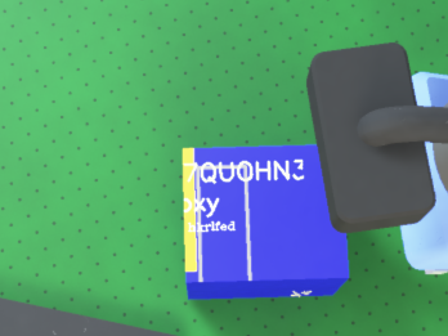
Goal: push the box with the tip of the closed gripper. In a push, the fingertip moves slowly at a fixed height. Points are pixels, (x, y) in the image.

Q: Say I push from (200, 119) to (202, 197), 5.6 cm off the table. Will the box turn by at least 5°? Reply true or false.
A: true
